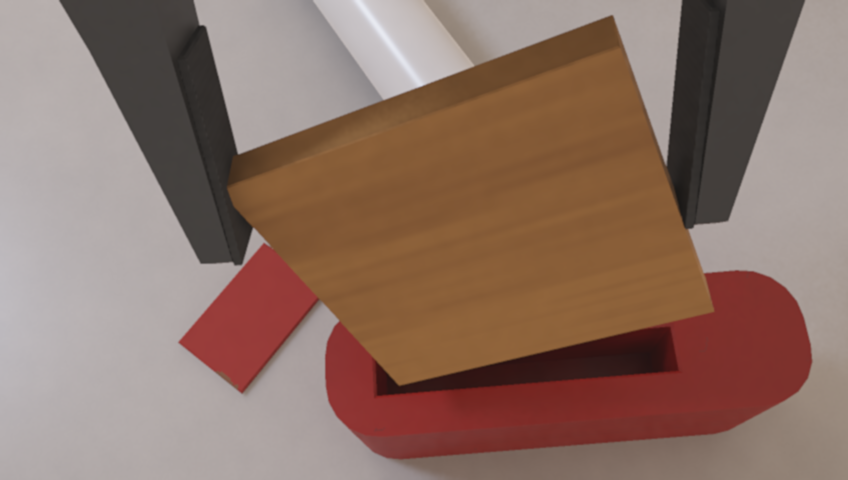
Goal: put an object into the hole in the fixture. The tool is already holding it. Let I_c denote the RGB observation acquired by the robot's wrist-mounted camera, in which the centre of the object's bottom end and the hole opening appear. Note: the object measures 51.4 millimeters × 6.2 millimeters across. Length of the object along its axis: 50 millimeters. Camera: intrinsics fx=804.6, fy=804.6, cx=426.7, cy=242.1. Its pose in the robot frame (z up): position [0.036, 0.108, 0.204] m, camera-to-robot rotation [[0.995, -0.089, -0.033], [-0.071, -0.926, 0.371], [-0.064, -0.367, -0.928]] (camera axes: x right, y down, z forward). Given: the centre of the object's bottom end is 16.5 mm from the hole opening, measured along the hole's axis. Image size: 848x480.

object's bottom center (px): x=544, y=335
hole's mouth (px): x=524, y=360
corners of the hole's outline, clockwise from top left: x=374, y=350, x=671, y=325, x=679, y=370, x=376, y=395
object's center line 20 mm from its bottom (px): x=497, y=260
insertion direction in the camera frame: [0.06, 0.37, 0.93]
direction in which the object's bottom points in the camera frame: [0.43, 0.61, 0.66]
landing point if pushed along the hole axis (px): x=538, y=359
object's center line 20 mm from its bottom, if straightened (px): x=555, y=297

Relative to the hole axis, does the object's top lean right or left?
left

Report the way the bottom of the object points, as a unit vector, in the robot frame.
[0.35, -0.35, -0.87]

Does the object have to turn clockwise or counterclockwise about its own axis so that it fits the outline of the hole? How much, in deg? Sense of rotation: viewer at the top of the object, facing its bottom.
1 degree counterclockwise

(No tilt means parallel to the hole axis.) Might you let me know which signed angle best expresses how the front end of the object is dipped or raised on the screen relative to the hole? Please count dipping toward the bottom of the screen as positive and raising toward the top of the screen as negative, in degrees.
+19°

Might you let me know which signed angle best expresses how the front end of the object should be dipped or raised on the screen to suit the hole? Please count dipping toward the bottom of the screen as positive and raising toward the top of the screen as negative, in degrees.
-19°

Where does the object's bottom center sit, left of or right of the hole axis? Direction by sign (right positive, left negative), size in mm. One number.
2.4

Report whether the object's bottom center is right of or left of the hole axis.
right

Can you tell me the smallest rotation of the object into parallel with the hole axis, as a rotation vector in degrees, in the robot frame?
[21, 21, 0]

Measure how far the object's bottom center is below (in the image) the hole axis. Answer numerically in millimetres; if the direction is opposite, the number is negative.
-0.1

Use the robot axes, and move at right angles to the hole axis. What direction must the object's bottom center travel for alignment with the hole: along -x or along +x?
-x
